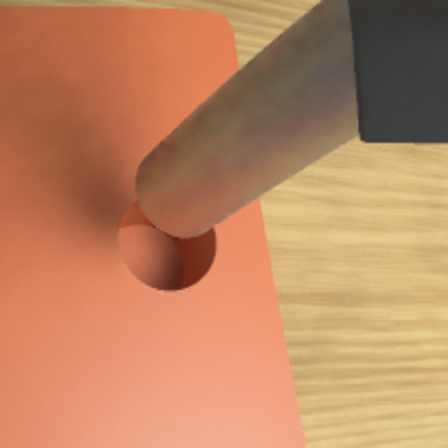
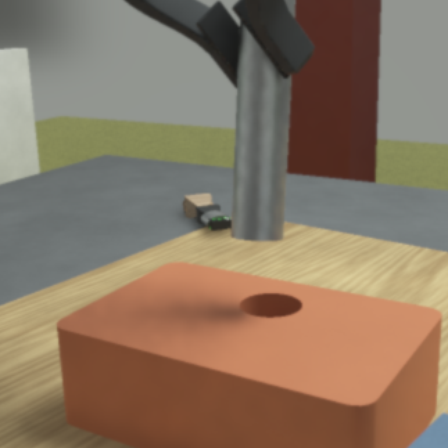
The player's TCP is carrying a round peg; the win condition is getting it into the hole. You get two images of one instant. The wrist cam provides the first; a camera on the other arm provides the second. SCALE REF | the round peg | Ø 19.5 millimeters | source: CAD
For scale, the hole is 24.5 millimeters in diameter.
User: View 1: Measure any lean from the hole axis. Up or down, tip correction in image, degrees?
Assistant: Up 4°
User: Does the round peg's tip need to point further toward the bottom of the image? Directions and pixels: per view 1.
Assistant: No
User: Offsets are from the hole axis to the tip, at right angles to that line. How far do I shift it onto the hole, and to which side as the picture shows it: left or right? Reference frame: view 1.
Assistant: 6.0 mm to the right
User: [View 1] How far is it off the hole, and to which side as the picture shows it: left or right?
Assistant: 6.0 mm to the left
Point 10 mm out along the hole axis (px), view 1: [180, 228]
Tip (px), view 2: [257, 237]
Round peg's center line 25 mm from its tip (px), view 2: [260, 170]
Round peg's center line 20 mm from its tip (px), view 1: [231, 150]
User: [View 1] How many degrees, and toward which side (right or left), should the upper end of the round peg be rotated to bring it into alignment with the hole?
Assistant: 10° to the left
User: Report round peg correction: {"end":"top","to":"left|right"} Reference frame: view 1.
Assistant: {"end":"top","to":"left"}
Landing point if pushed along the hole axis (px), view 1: [144, 231]
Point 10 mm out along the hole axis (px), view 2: [270, 280]
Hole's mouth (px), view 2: [270, 304]
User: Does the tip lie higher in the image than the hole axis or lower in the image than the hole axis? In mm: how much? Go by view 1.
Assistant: 1.2 mm higher
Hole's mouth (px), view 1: [168, 240]
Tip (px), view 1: [179, 191]
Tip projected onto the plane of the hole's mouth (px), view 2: [258, 308]
